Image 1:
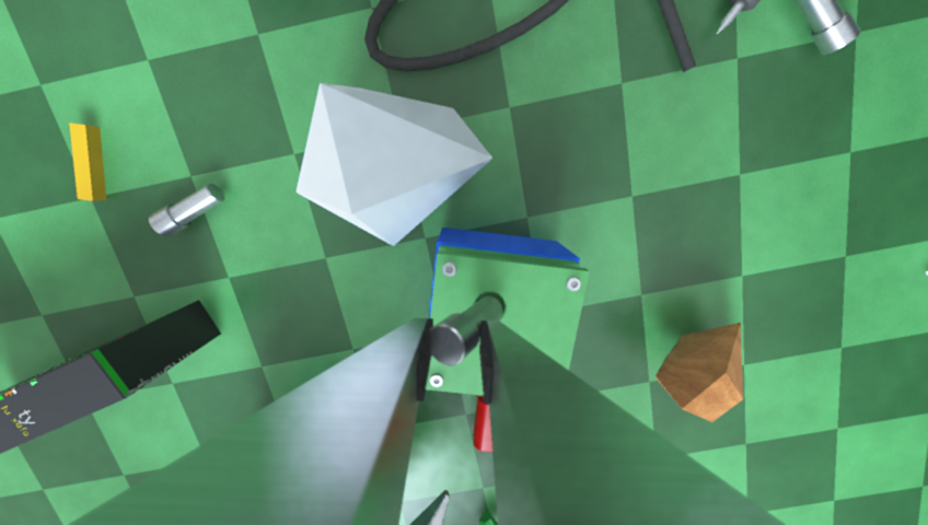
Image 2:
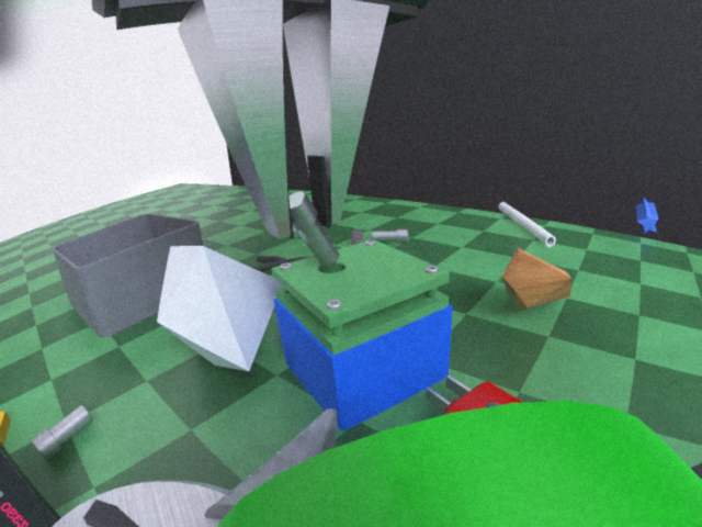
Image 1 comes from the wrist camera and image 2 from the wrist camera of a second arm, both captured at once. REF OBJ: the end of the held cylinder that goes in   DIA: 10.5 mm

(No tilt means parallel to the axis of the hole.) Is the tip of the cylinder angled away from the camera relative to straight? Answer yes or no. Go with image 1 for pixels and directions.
yes

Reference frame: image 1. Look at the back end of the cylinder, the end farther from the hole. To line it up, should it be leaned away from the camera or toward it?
Away

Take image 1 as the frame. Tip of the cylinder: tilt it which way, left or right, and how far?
27° to the left

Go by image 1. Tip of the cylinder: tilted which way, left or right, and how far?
27° to the right

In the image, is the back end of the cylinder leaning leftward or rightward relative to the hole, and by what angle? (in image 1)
Leftward, 27°

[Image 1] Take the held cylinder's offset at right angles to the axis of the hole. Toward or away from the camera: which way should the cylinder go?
Away from the camera

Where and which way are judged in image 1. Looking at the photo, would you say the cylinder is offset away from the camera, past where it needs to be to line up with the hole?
No

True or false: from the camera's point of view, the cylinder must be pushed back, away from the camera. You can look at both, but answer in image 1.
True
